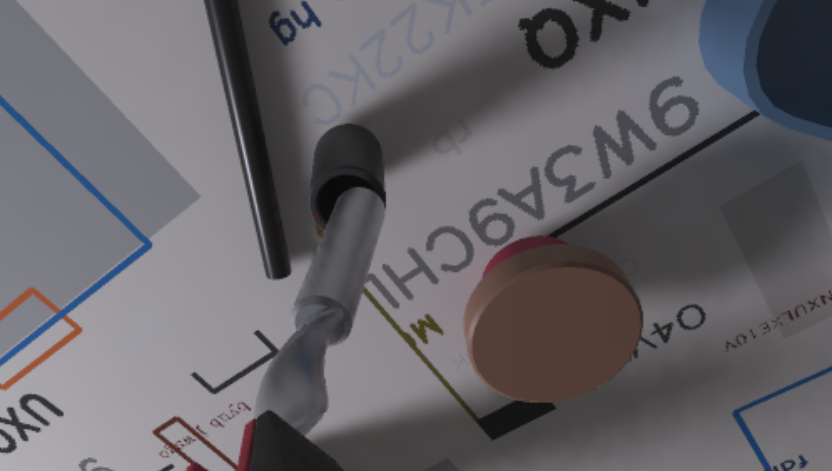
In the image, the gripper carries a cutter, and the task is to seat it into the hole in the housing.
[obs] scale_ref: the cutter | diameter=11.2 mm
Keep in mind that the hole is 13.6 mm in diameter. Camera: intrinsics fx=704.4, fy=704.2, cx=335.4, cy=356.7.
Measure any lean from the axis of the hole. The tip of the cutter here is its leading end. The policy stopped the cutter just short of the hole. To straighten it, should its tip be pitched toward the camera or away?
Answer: Its tip should be pitched away from the camera.

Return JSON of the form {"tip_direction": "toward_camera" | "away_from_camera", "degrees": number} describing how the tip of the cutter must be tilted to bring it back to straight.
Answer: {"tip_direction": "away_from_camera", "degrees": 2.7}

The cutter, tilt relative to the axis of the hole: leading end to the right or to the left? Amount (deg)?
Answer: 9.9° right

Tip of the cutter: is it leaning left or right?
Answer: Right.
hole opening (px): x=347, y=203
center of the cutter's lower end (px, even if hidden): x=361, y=208
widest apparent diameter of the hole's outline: 59 px
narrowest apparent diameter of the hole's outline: 55 px
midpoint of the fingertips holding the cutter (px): x=254, y=467
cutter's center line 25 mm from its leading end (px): x=340, y=267
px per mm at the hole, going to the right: 4.4
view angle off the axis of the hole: 24.4°
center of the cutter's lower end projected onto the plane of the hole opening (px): x=361, y=203
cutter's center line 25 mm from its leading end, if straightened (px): x=362, y=263
